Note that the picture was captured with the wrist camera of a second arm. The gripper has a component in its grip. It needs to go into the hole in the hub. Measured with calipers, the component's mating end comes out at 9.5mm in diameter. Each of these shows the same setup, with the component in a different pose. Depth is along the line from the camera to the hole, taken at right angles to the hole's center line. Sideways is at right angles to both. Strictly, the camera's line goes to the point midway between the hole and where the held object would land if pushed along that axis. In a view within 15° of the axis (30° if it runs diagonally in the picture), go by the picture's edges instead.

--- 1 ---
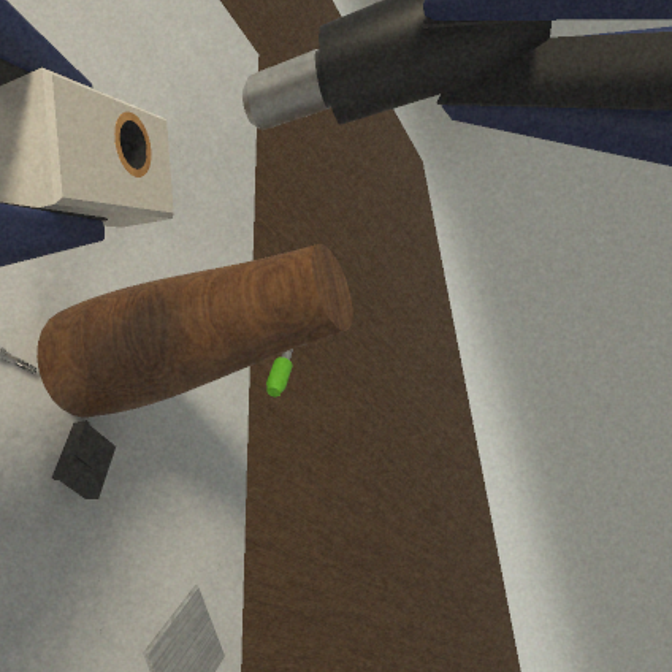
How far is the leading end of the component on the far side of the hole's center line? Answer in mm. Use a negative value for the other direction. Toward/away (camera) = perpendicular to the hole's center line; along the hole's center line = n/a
-2
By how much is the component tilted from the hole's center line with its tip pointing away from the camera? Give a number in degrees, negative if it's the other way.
-4
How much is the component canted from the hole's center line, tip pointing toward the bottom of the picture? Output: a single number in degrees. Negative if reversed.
3

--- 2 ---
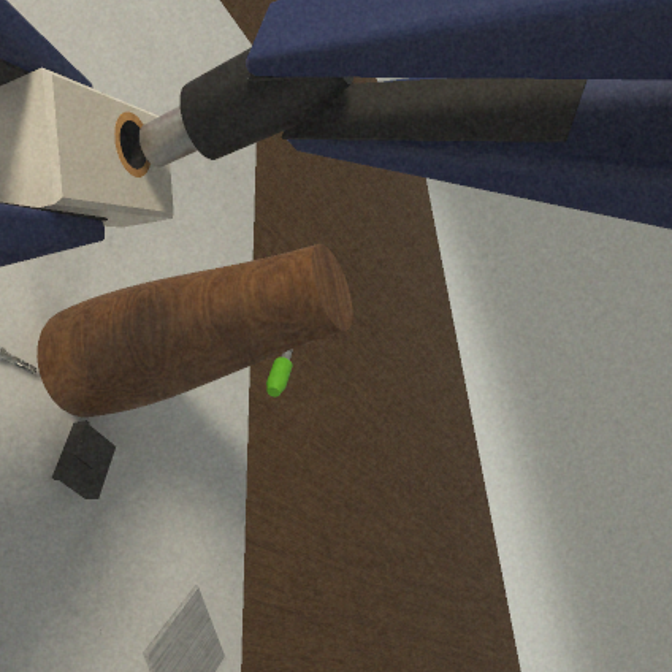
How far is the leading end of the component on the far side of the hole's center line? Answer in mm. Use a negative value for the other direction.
4
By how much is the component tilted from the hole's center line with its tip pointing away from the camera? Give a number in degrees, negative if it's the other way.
2
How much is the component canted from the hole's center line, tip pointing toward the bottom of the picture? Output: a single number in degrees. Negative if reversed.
9

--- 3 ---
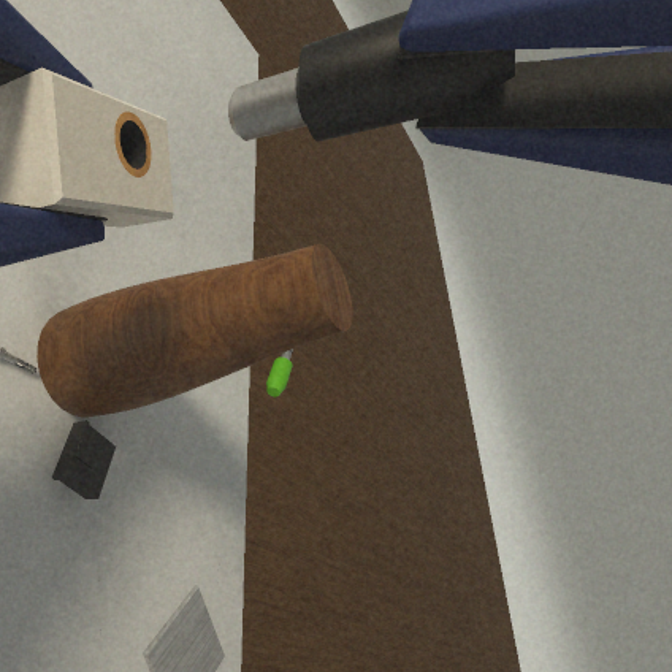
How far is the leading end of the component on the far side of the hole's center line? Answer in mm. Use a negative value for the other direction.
0
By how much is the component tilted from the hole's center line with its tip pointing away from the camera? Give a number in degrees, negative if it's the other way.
0
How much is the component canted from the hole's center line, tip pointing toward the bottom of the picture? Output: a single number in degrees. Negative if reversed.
0

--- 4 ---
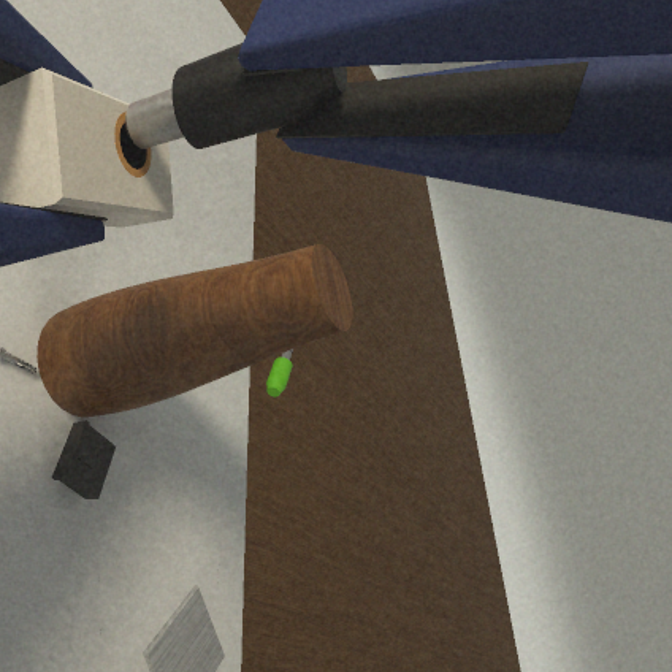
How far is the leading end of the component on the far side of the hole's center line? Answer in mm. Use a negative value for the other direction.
2
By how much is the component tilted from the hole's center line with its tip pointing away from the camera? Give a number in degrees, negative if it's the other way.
0
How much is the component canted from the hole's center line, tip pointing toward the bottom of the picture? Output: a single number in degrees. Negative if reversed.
1

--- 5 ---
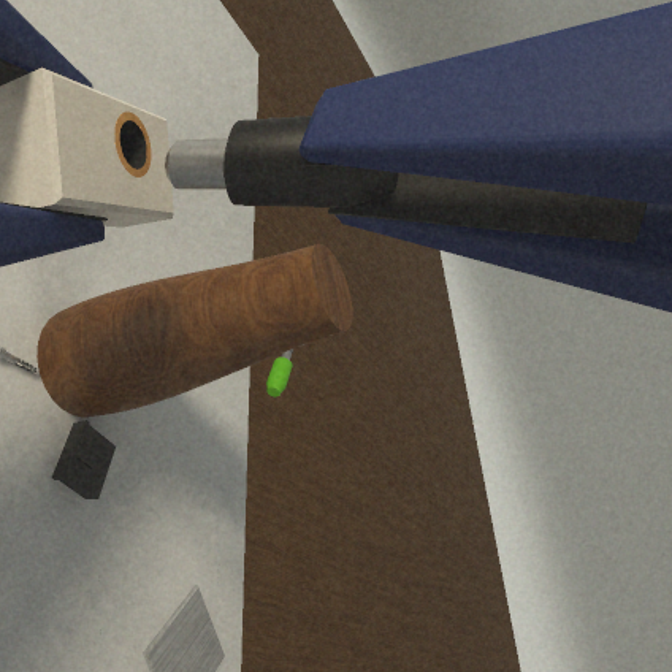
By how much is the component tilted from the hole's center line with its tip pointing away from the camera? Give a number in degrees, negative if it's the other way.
-2
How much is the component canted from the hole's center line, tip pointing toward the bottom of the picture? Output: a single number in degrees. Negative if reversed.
-11

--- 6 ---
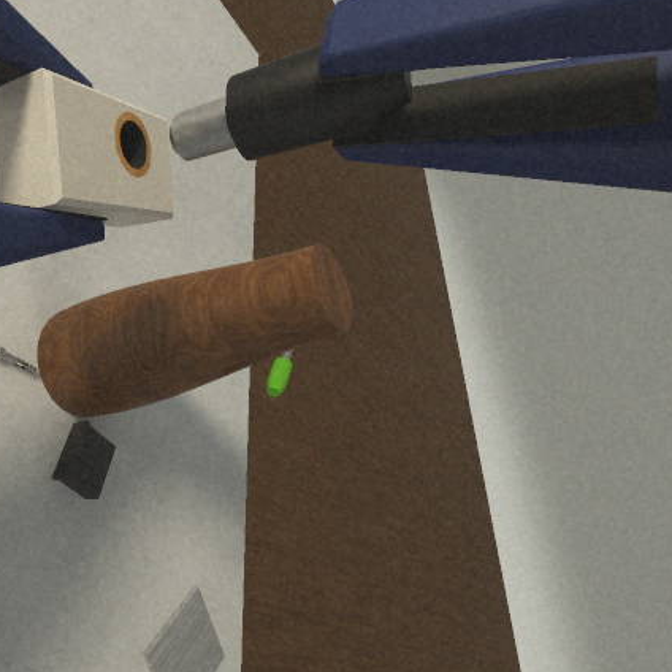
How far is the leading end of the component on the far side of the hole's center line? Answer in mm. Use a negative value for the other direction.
1
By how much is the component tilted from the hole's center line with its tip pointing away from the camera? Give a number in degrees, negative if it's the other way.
-1
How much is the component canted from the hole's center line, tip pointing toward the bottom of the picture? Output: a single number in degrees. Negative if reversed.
2

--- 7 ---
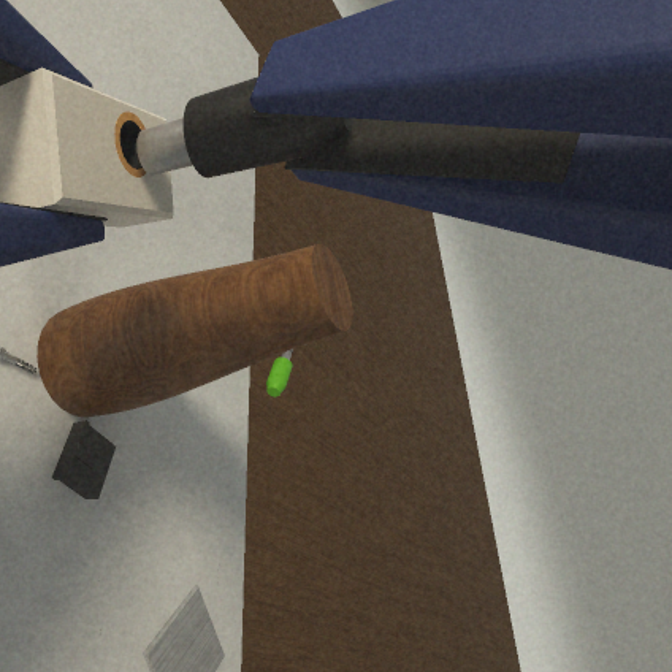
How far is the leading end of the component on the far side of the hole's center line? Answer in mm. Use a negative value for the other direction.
2
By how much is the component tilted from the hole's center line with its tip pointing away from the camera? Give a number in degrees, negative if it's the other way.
0
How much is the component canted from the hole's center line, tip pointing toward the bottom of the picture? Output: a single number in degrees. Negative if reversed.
0

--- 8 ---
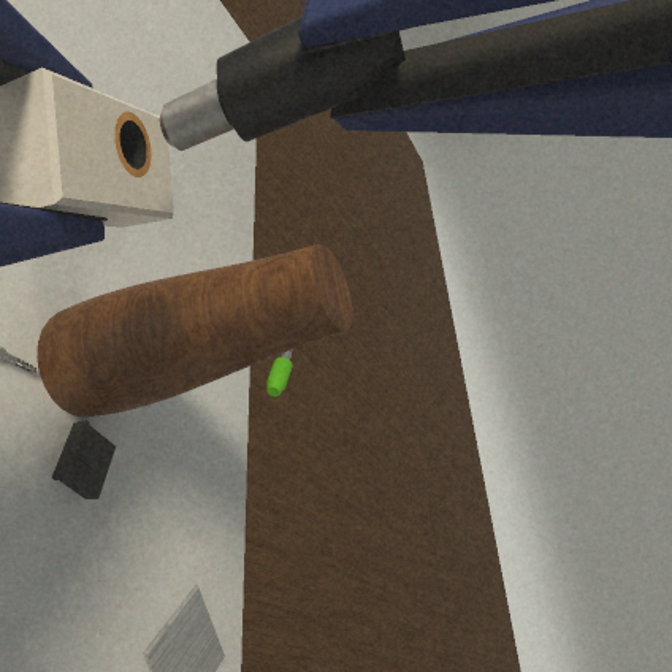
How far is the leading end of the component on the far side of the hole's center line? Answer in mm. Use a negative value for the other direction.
-1
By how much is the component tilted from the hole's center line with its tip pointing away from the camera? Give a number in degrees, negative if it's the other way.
-7
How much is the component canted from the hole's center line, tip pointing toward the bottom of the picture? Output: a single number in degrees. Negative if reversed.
7
